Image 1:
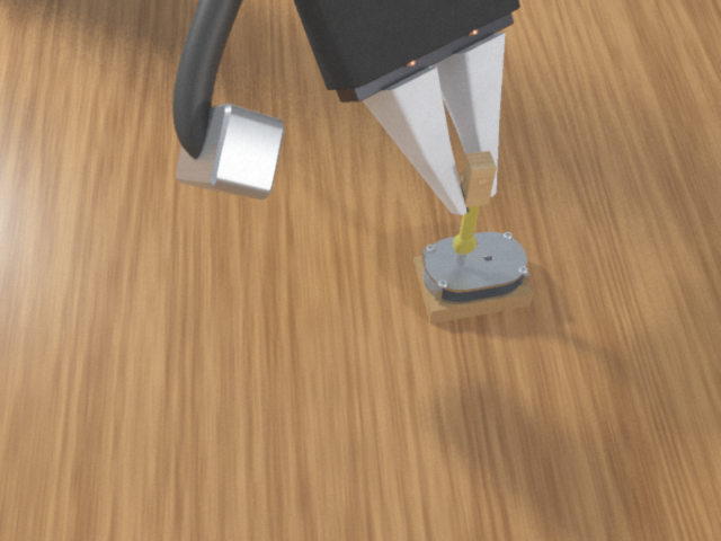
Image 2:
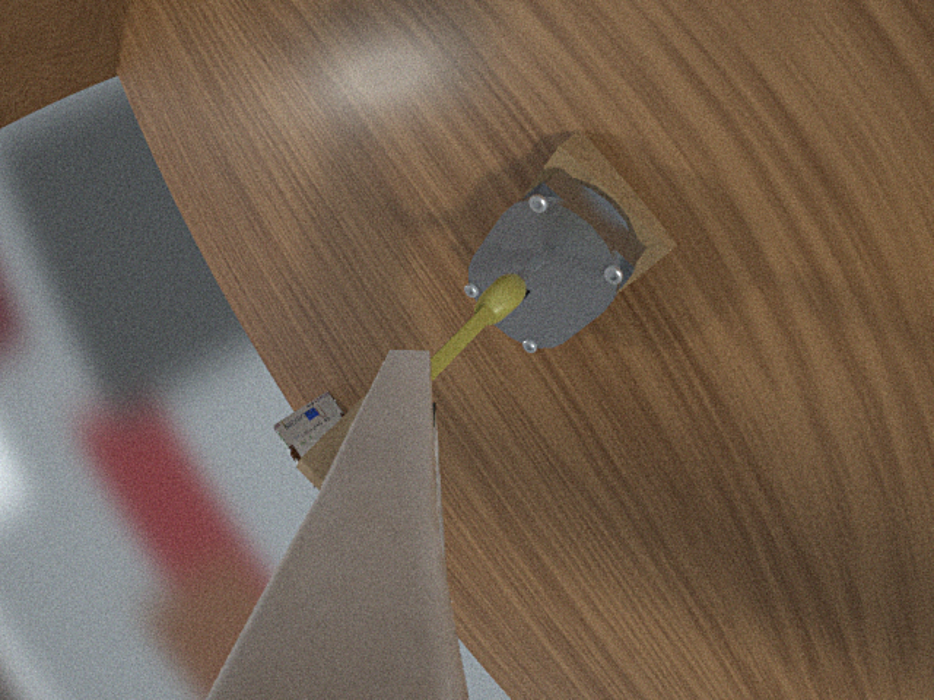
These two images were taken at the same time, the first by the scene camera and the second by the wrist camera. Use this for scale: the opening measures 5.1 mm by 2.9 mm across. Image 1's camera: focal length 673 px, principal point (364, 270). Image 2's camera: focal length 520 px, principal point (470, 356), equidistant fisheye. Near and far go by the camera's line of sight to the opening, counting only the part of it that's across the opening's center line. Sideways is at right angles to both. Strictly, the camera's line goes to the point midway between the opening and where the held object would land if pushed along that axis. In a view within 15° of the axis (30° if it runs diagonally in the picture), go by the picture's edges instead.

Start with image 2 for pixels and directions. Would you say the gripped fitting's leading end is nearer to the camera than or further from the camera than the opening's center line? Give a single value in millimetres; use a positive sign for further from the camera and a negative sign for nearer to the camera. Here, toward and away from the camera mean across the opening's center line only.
-16

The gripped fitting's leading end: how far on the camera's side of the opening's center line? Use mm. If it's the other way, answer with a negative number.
16

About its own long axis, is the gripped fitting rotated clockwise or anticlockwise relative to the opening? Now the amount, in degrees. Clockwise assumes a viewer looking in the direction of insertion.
Unclear from this view: probably between 21° clockwise and 10° anticlockwise. I'd look again from closer, or from another side.
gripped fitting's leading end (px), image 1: (460, 264)
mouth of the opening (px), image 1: (488, 258)
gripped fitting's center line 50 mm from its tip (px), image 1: (473, 198)
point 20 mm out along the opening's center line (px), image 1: (494, 233)
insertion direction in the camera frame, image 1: [-0.01, 0.60, 0.80]
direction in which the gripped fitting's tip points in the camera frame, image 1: [-0.01, 0.60, 0.80]
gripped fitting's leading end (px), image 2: (539, 259)
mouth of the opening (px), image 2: (522, 292)
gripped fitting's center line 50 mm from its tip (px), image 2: (404, 397)
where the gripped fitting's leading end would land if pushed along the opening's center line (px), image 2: (544, 254)
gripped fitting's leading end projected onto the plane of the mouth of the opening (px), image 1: (460, 267)

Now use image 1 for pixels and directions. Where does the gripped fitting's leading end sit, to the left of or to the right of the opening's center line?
left

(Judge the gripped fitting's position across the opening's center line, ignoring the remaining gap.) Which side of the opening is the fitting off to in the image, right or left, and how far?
Left, 13 mm
